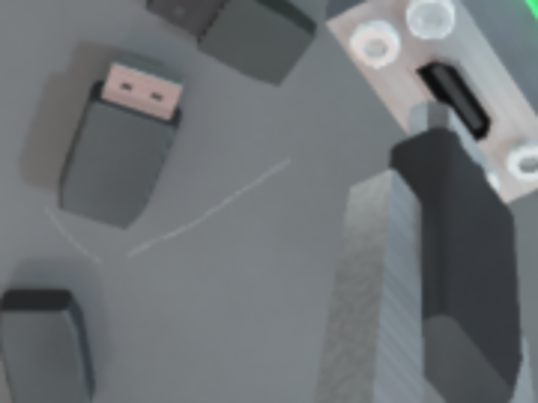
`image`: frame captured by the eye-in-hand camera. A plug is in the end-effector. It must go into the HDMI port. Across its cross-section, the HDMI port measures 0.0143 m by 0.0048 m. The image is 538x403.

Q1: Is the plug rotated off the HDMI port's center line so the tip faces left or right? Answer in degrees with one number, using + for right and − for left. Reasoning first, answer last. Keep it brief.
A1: Tip at (452, 138)
30 mm back along its center line: (454, 309)
If it were straight, that would be at (460, 301)
The difference has a component of 6.2 px left
At about 9.17 px/mm, that's 6.2 / 9.17 = 0.7 mm
Its rear end leans asin(0.7 / 30) = 1° that way, so its tip points right
=> 1

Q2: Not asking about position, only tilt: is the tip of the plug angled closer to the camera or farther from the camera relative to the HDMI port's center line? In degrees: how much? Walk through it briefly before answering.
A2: If it were straight, the plug would be seen about 36° from end-on
It's seen about 39° from end-on
Its rear end leans 39 - 36 = 3° farther from the camera, so its tip points closer to the camera
=> 3 degrees closer
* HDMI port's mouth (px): (457, 101)
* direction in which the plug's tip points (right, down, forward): [0.00, -0.62, 0.78]
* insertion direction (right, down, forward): [-0.02, -0.59, 0.81]
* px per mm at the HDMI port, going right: 7.7
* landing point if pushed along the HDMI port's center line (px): (451, 97)
